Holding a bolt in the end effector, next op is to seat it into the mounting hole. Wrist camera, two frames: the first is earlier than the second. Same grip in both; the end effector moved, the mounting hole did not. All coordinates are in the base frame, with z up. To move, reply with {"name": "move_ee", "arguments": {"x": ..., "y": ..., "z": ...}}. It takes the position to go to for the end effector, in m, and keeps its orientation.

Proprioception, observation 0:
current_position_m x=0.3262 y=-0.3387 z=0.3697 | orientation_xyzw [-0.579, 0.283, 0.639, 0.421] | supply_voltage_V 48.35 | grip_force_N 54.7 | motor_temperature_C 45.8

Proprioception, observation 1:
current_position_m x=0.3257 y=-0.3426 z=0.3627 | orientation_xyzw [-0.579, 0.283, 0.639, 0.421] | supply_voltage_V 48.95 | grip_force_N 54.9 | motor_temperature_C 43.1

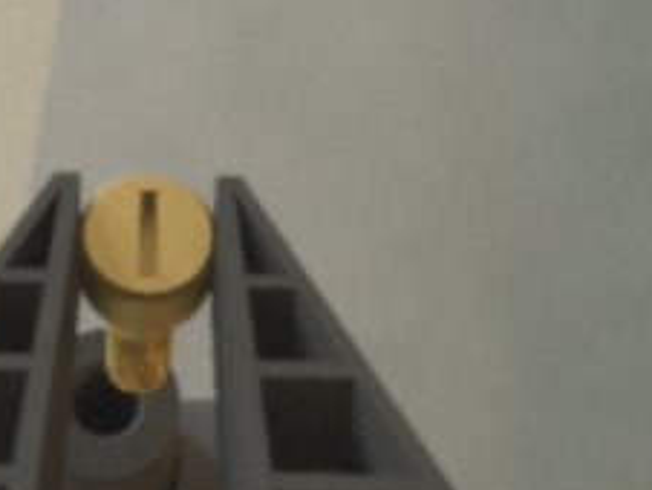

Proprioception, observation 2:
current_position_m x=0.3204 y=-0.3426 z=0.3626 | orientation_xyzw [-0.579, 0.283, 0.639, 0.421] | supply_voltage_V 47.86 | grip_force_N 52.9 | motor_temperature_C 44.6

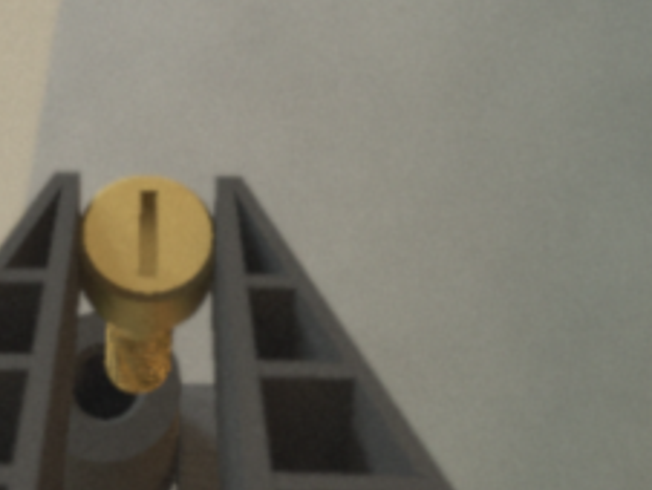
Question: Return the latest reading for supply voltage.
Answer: 47.86 V
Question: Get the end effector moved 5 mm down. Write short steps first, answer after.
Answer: Now at x=0.3204 y=-0.3426 z=0.3626
Move by x=0.0000 y=0.0000 z=-0.0050
x: 0.3204 + 0.0000 = 0.3204
y: -0.3426 + 0.0000 = -0.3426
z: 0.3626 - 0.0050 = 0.3576
Answer: {"name": "move_ee", "arguments": {"x": 0.3204, "y": -0.3426, "z": 0.3576}}
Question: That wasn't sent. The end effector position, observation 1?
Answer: x=0.3257 y=-0.3426 z=0.3627
